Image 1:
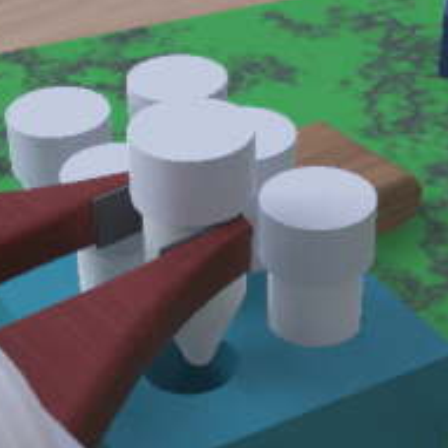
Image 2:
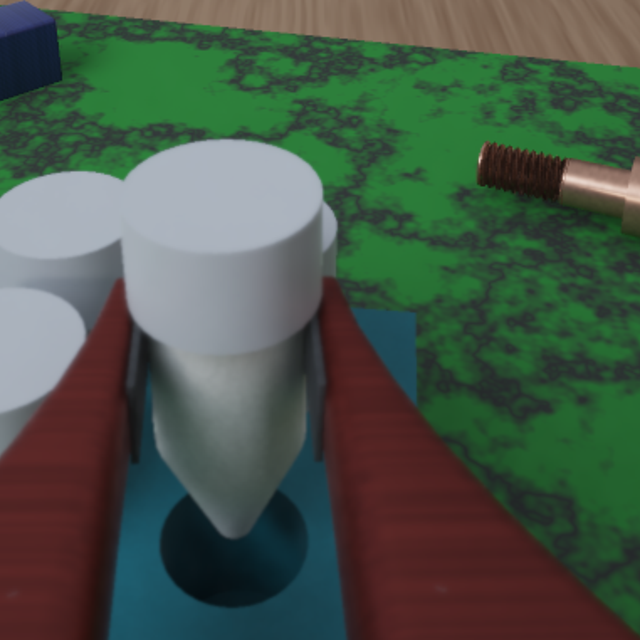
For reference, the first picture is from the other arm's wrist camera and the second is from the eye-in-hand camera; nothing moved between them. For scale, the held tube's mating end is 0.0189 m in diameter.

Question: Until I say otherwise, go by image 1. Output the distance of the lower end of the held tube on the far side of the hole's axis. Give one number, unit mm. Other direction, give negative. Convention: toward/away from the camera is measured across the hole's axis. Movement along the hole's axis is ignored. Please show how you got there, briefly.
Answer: Image 1: tip at (199, 357), hole at (189, 362)
Image 2: tip at (234, 523), hole at (233, 538)
Let g be the gap along the axis, d the offset away from image 1's camera, and s the offset to the right in image 1
s ≈ 1.9 mm
In image 1 it looks 0.9 mm out along the axis: 0.77 g + 0.63 d = 0.9
In image 2 it looks 0.2 mm across the axis (right is positive): -0.79 d + 0.61 s = 0.2
Solving: g = 0.2 mm, d = 1.2 mm
Answer: 1.2

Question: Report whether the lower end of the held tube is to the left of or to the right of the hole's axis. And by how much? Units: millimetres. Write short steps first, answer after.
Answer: Tip at (199, 357), hole at (189, 362)
Gap along the axis ≈ 0.2 mm
Pushed straight in, it lands at (199, 358)
Its miss has a component of 9.6 px right
Scale that way ≈ 5.04 px/mm
Offset = 9.6 / 5.04 = 1.9 mm
Answer: 1.9 mm right
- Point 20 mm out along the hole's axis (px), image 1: (186, 281)
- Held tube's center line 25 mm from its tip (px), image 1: (195, 254)
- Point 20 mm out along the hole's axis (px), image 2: (229, 424)
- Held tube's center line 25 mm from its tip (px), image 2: (228, 378)
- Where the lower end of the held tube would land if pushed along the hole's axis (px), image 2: (234, 523)
